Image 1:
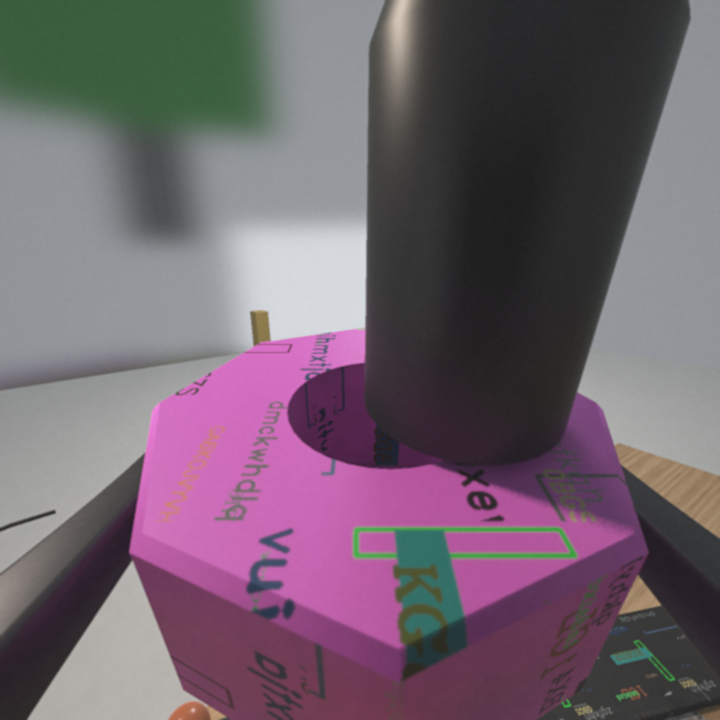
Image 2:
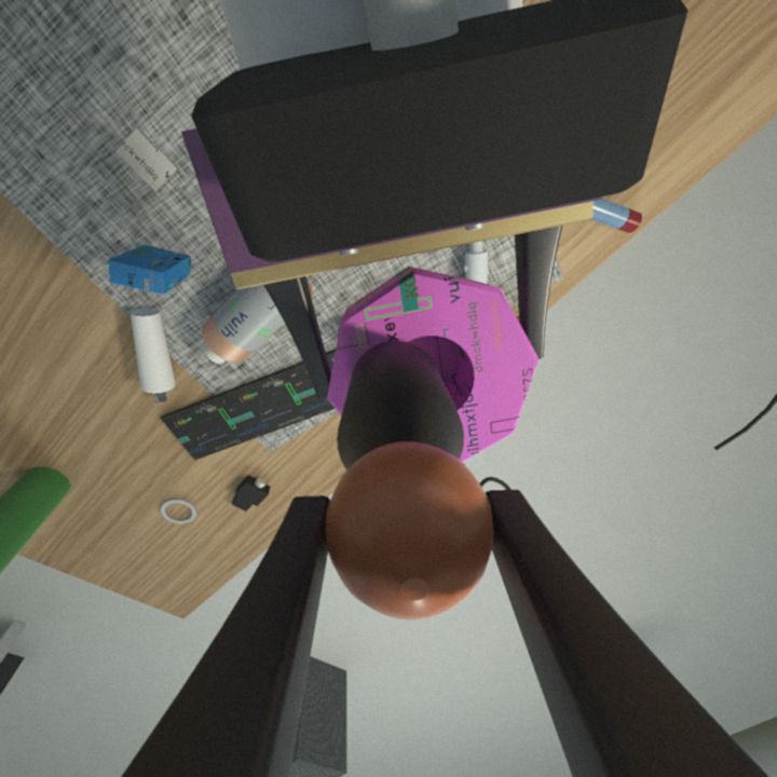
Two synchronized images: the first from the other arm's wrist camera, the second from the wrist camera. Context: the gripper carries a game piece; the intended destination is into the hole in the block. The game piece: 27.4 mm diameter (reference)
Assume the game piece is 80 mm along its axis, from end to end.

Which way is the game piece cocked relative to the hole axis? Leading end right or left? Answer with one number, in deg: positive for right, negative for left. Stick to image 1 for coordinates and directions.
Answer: -0.5
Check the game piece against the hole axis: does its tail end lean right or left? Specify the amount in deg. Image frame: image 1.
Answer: 0.5 degrees right
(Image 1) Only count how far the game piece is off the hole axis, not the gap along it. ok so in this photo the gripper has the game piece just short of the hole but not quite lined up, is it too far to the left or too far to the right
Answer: too far to the right
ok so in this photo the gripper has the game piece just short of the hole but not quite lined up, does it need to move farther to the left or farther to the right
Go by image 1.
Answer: farther to the left
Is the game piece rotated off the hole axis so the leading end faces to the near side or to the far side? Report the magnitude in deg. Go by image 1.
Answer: 0.4 degrees to the far side
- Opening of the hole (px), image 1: x=383, y=403
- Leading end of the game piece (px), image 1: x=459, y=402
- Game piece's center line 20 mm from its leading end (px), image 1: x=479, y=261
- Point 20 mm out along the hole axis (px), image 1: x=387, y=265
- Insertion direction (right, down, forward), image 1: [0.00, 0.90, 0.43]
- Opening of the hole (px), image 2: x=429, y=379
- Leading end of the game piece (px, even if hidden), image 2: x=395, y=384
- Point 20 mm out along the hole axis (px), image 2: x=438, y=403
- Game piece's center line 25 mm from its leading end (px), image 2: x=398, y=414
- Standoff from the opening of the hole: 0.8 mm
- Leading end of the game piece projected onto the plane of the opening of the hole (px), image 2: x=395, y=383
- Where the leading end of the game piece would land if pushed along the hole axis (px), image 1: x=458, y=406
